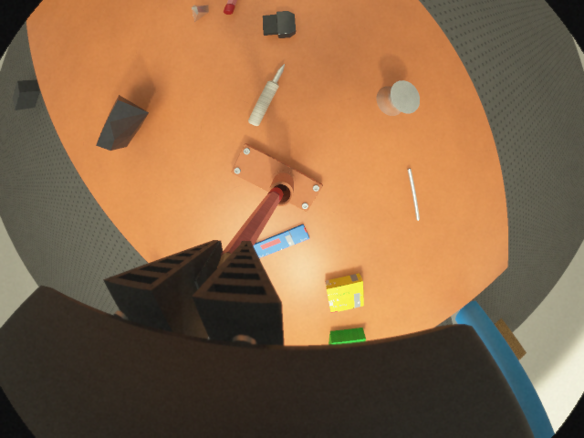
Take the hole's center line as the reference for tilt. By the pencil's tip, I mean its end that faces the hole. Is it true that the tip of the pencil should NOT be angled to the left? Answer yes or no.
no

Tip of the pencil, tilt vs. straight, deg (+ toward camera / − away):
6°

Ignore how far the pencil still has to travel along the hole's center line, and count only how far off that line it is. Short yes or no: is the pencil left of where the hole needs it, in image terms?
Yes

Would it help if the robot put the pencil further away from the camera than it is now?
Yes

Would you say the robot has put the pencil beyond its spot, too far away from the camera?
No
